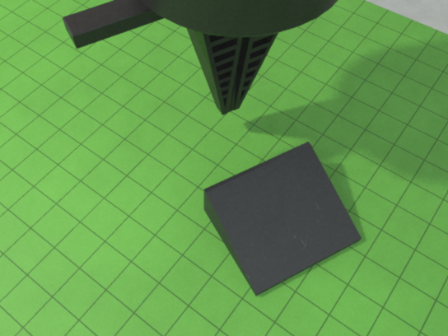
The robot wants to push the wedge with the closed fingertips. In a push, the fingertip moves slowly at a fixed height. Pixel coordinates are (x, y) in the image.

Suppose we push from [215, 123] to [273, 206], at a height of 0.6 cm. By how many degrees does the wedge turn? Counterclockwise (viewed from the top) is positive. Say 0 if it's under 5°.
0

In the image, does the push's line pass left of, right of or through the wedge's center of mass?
Through it

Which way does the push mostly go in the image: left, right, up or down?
down
